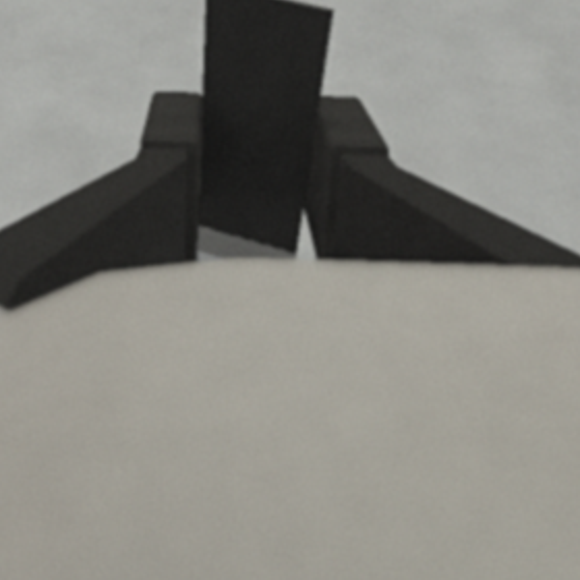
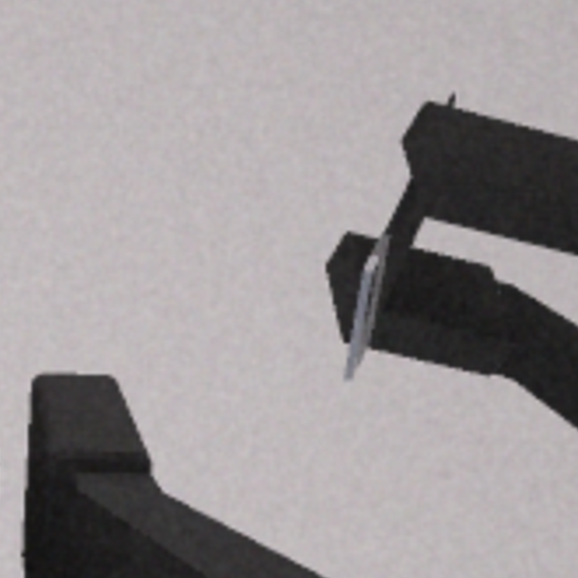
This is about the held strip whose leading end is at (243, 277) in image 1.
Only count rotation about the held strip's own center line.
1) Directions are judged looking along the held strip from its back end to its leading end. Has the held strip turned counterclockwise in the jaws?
no
